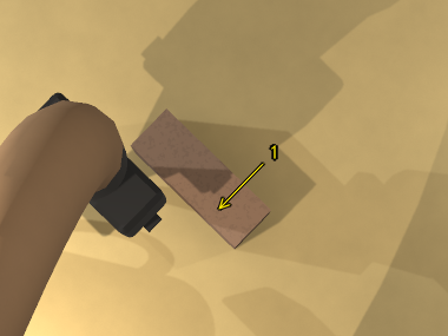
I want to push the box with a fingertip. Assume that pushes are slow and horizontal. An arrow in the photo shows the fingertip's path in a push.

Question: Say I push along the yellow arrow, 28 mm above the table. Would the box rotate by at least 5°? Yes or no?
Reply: Yes
